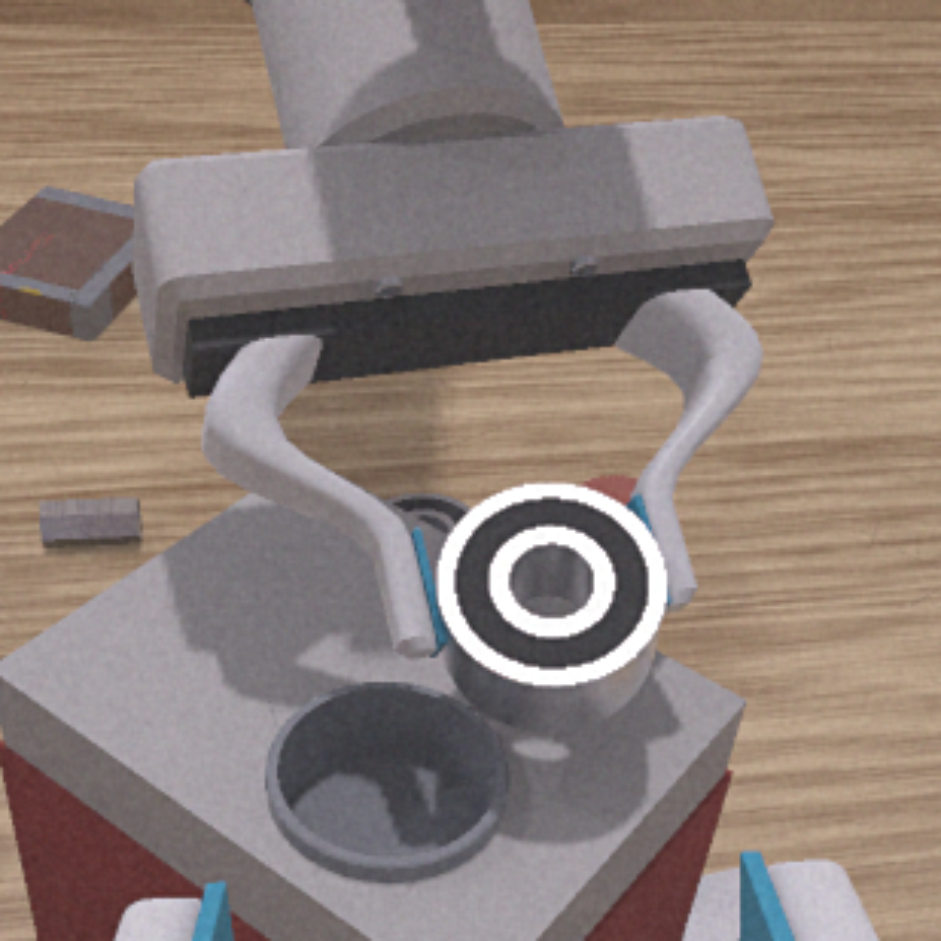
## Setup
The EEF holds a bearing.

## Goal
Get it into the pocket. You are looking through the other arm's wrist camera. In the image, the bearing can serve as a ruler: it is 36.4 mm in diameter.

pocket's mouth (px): (388, 767)
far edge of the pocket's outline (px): (401, 688)
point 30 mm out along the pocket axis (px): (396, 639)
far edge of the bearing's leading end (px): (553, 538)

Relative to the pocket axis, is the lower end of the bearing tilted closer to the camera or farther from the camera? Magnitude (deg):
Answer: farther, 20°

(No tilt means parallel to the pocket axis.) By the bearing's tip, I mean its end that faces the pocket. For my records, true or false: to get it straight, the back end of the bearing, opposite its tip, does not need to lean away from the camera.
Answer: False

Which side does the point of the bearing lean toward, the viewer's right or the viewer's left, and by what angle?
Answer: The viewer's right, 3°

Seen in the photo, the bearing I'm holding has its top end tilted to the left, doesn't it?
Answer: Yes
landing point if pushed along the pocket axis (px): (535, 705)

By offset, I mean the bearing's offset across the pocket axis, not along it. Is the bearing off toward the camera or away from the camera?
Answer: away from the camera

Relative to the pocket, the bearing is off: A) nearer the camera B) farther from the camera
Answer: B
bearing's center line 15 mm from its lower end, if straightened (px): (558, 565)
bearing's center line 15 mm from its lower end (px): (551, 590)
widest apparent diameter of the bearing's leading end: 217 px
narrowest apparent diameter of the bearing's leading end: 193 px
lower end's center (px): (547, 632)
